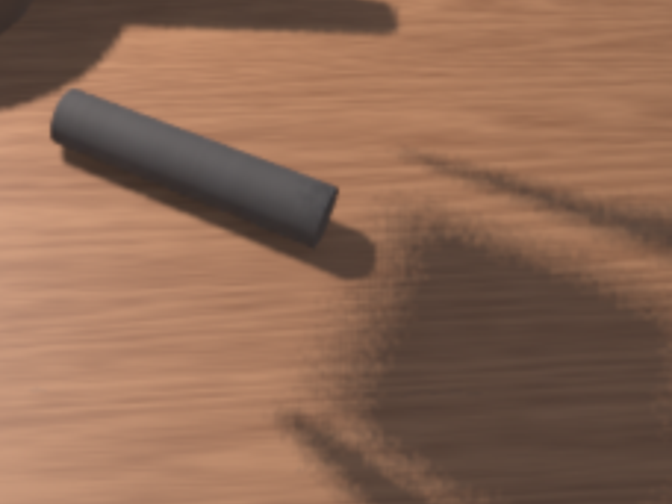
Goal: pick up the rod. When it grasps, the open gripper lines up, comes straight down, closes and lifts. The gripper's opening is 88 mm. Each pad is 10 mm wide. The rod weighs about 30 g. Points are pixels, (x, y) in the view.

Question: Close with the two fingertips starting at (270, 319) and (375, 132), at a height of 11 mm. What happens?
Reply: It's held firmly, and lifts cleanly.
